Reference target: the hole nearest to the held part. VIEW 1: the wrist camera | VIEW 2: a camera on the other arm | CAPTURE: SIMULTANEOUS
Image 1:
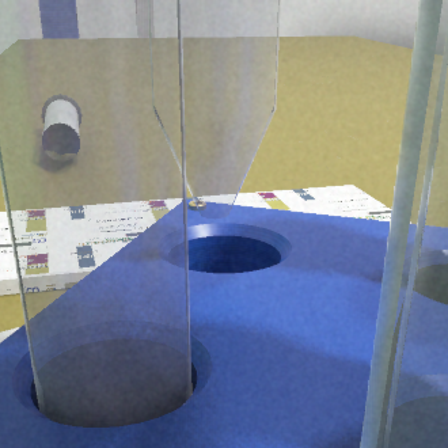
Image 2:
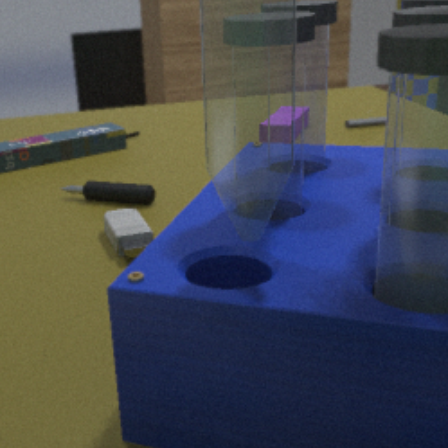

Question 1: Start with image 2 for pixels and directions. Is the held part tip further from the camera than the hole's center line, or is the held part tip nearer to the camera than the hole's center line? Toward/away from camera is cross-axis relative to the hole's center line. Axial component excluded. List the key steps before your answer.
Image 2: leading end at (250, 237), hole at (228, 265)
Image 1: leading end at (214, 214), hole at (224, 246)
Let g be the gap along the axis, d the offset away from image 2's camera, and s the offset to the right in image 2
s ≈ 5.6 mm
In image 2 it looks 6.9 mm out along the axis: 0.91 g + 0.42 d - 0.01 s = 6.9
In image 1 it looks -1.8 mm across the axis (right is positive): 1.0 d - 0.06 s = -1.8
Solving: g = 8.3 mm, d = -1.5 mm
Final answer: Nearer

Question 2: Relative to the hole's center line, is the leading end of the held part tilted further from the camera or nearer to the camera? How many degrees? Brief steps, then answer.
If it were straight, the held part would be seen about 67° from end-on
It's seen about 67° from end-on
Its top leans 67 - 67 = 0°
Final answer: 0 deg

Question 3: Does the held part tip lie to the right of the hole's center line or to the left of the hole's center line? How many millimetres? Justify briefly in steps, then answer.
Leading end at (250, 237), hole at (228, 265)
Gap along the axis ≈ 8.3 mm
Pushed straight in, it lands at (250, 268)
Its miss has a component of 22.3 px to the right
Scale that way ≈ 3.98 px/mm
Offset = 22.3 / 3.98 = 5.6 mm
Final answer: Right, 5.6 mm

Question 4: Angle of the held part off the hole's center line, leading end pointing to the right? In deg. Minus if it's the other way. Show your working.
Leading end at (250, 237)
50 mm back along its center line: (247, 27)
If it were straight, that would be at (247, 27)
The difference has a component of 0.1 px to the left
At about 4.61 px/mm, that's 0.1 / 4.61 = 0.0 mm
Its top leans asin(0.0 / 50) = 0° that way
Final answer: 0

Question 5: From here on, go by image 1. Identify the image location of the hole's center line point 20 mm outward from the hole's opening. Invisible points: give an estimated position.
(224, 141)

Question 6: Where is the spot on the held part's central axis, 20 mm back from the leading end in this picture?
(214, 97)

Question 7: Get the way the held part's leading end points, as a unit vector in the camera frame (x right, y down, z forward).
[-0.01, 0.88, 0.47]

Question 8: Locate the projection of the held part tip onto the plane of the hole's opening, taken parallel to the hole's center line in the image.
(214, 256)

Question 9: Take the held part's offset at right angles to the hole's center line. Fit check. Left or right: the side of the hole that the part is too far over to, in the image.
Left

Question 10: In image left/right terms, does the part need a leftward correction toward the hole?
No
